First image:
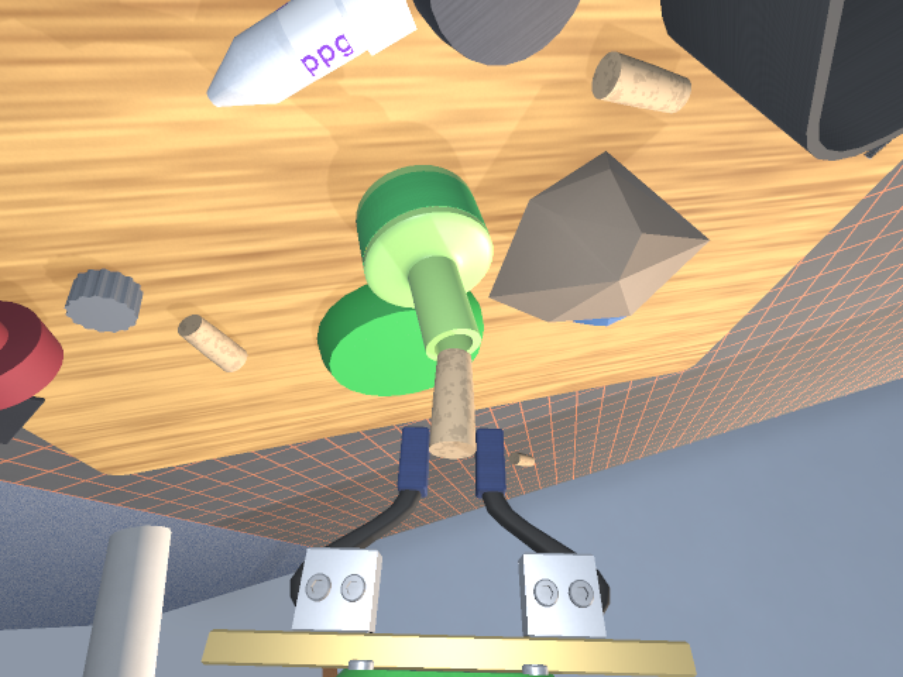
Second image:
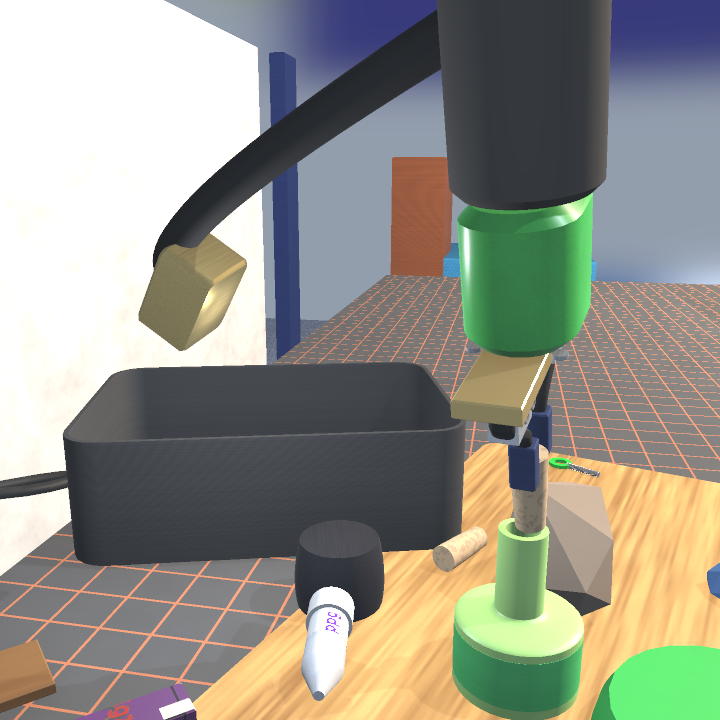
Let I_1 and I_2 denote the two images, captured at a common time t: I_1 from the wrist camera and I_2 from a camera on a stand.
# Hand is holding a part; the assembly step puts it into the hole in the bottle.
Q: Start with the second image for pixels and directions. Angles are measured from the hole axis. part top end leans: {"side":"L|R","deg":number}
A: {"side":"L","deg":4}
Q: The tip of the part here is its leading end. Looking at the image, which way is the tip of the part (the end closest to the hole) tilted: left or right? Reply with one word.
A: right
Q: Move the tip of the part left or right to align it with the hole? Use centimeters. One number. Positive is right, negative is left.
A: -0.22
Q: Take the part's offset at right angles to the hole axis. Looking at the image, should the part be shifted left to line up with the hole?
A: Yes
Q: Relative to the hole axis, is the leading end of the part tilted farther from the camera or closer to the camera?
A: Farther
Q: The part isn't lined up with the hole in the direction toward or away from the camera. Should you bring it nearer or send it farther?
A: Farther
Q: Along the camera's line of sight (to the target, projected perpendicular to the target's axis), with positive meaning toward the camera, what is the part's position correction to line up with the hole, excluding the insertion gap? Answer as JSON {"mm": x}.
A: {"mm": -1.0}
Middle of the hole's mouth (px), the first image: (453, 346)
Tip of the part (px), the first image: (454, 357)
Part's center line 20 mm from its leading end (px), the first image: (453, 414)
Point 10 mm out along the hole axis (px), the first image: (461, 372)
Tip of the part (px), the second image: (530, 523)
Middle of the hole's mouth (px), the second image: (523, 528)
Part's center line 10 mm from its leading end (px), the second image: (529, 501)
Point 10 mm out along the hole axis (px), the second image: (525, 504)
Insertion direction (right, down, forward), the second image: [0.00, 0.97, 0.24]
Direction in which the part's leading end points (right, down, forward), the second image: [0.12, 0.88, 0.45]
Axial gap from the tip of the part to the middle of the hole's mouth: 0.30 cm
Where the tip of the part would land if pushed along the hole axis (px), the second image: (529, 530)
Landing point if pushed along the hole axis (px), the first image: (452, 350)
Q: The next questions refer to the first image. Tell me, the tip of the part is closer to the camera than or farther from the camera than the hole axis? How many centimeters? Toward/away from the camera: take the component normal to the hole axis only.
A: 0.22 cm farther
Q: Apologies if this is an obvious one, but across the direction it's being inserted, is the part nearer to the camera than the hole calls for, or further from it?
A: further
